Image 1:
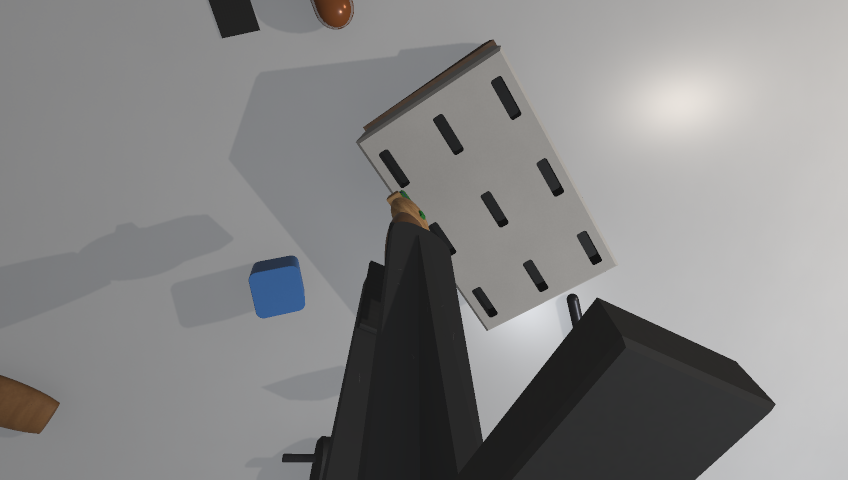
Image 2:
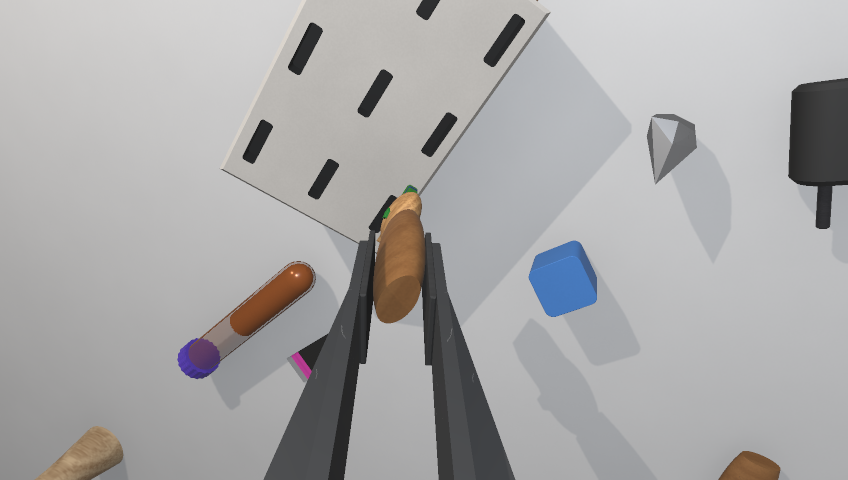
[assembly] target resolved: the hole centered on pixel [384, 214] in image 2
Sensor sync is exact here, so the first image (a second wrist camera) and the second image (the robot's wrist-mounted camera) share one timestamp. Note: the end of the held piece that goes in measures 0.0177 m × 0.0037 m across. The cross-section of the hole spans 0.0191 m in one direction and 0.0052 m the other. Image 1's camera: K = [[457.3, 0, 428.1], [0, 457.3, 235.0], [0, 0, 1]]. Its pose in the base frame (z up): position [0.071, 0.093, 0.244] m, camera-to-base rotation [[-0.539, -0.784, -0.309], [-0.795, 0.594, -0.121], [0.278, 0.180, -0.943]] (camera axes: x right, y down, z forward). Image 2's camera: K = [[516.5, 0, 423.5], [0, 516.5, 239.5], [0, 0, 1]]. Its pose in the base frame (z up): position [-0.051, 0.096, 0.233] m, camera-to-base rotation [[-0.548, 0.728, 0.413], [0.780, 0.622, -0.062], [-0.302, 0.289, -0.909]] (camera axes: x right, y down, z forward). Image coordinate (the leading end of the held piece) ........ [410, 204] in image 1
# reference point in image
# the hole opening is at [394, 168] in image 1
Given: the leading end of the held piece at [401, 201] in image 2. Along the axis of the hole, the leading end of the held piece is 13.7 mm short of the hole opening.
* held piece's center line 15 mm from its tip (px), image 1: [410, 218]
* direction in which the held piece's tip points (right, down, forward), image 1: [-0.03, -0.43, 0.90]
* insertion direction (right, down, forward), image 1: [0.03, -0.38, 0.92]
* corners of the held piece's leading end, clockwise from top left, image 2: [407, 185], [414, 189], [395, 217], [389, 214]
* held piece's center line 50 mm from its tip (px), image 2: [399, 263]
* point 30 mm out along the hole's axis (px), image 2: [379, 251]
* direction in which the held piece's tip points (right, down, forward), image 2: [-0.03, -0.43, 0.90]
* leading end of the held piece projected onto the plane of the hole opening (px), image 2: [402, 187]
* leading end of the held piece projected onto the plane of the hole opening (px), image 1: [412, 195]

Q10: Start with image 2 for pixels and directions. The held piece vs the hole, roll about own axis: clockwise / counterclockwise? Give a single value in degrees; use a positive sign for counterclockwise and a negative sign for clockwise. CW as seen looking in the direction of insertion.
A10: 1

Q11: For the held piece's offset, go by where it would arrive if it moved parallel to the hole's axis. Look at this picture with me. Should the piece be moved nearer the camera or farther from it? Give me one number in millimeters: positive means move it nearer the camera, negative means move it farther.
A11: -13 mm

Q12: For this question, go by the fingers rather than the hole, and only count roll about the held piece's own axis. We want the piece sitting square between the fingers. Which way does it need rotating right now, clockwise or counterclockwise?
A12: It needs rotating counterclockwise, by 29°.

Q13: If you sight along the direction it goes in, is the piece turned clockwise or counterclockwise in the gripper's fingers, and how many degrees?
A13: Clockwise, 29 degrees

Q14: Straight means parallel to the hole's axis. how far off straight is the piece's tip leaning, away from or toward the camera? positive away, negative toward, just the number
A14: +4°

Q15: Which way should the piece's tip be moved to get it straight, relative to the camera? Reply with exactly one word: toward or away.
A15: toward

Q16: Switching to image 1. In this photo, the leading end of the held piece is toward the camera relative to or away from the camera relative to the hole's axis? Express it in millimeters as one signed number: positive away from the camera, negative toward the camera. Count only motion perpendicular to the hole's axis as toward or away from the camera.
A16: 9

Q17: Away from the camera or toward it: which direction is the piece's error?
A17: Away from the camera.
